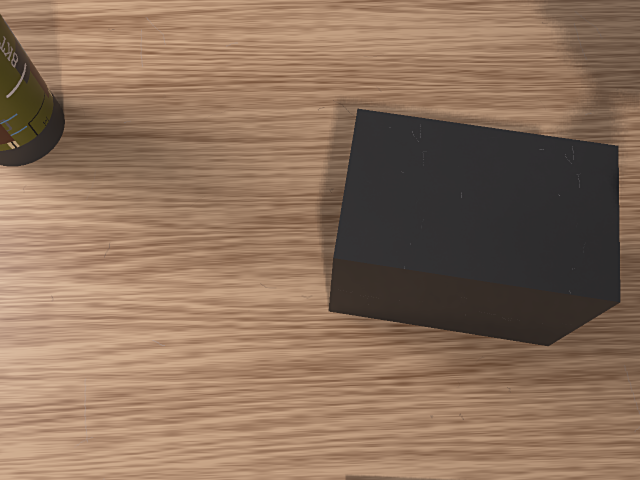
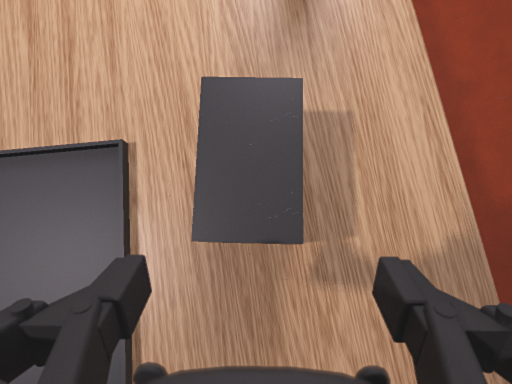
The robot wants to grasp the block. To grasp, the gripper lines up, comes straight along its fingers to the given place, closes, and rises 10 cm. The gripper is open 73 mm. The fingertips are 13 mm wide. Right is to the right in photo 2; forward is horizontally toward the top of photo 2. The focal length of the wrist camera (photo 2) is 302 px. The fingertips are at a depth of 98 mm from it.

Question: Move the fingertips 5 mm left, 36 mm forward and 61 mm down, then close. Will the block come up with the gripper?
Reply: Yes

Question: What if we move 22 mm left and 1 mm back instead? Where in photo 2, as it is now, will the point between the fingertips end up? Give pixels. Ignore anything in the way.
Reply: [193, 278]

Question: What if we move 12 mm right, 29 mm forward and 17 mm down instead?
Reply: [290, 193]
